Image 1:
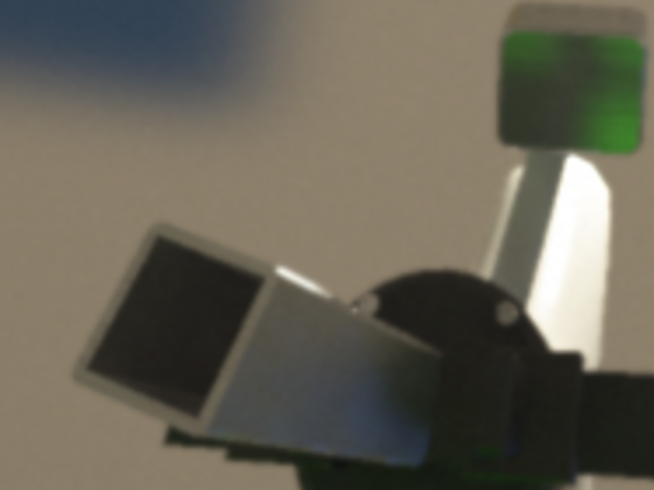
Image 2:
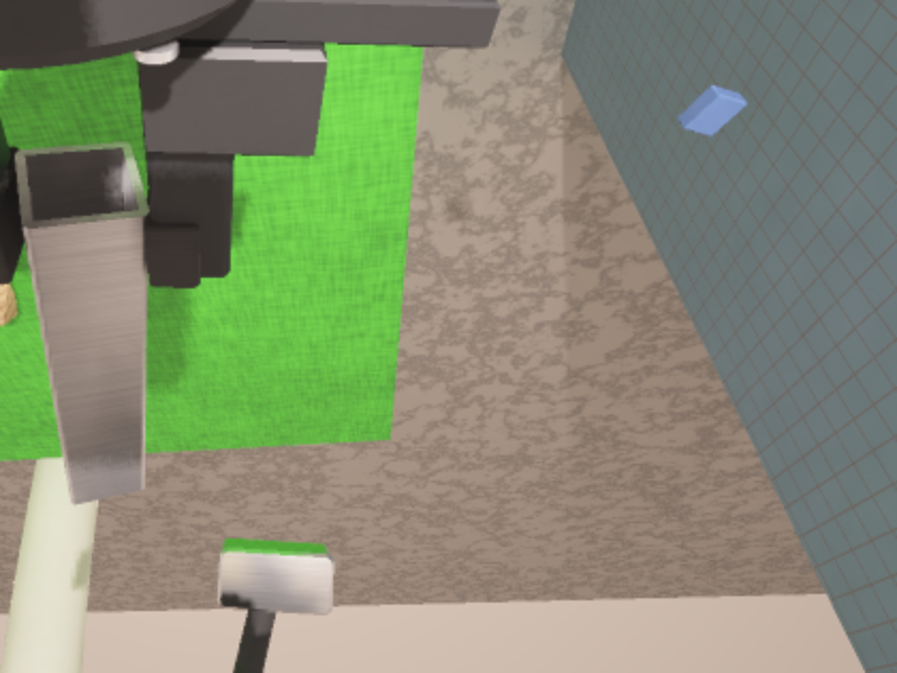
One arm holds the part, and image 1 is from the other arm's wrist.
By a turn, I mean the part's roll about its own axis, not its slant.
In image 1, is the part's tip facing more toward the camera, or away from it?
toward
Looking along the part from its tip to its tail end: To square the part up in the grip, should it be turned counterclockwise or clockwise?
counterclockwise
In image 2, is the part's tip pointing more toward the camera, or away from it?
away
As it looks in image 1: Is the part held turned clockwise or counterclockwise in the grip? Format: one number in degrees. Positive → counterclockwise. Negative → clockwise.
-16
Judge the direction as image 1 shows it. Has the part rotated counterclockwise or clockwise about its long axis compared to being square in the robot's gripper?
clockwise
